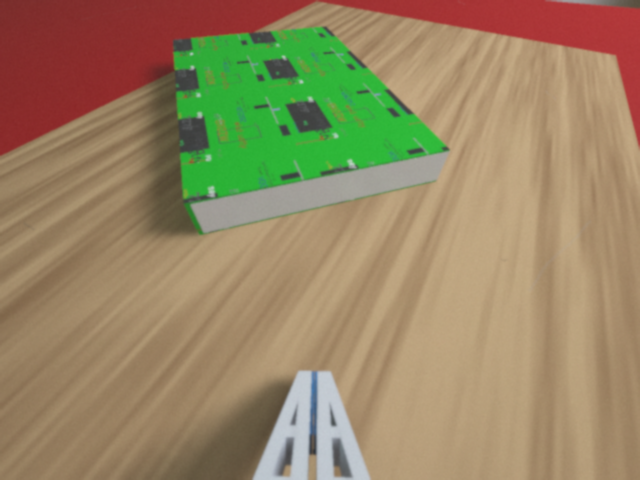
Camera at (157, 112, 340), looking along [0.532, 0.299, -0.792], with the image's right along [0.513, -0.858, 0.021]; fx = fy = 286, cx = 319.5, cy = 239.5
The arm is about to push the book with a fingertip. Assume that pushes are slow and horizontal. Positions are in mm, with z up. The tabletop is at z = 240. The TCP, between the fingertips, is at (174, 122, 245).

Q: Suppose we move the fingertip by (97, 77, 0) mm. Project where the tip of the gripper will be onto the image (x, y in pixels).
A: (288, 143)

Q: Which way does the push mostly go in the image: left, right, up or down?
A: up

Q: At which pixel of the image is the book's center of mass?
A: (282, 98)

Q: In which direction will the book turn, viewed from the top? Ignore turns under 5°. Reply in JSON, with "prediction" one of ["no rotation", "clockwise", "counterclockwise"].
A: {"prediction": "no rotation"}

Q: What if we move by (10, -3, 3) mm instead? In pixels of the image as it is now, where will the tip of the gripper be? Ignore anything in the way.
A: (341, 352)

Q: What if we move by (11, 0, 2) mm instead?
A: (331, 346)
